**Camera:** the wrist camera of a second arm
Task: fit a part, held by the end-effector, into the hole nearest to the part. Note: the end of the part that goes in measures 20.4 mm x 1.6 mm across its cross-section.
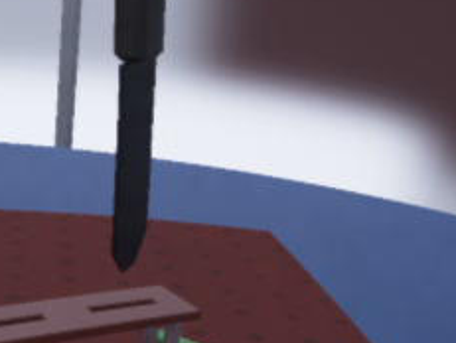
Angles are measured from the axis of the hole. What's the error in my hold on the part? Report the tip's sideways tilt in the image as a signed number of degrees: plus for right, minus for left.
2°
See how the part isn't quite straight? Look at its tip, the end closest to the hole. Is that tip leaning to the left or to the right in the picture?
Right
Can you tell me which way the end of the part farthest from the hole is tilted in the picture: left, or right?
Left
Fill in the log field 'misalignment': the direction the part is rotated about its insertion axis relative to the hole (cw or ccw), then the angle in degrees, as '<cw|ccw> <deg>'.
ccw 33
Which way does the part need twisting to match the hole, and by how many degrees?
Clockwise, 33°
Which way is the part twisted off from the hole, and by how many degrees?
Counterclockwise, 33°
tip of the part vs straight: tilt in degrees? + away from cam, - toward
+6°
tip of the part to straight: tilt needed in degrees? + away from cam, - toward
-6°
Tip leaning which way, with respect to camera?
Away from the camera.
